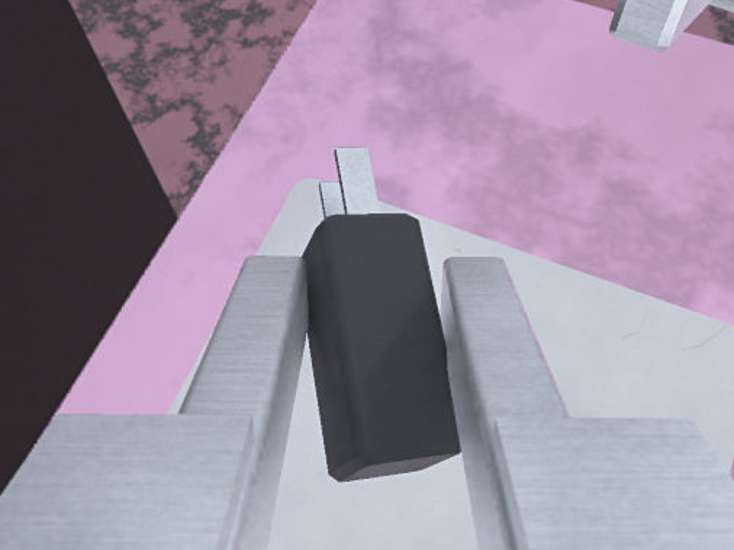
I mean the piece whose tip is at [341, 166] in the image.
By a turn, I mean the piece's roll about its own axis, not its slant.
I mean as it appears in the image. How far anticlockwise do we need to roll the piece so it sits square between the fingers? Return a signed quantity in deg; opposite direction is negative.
17

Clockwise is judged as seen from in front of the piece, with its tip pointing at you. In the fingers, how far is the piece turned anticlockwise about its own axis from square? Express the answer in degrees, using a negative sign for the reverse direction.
17
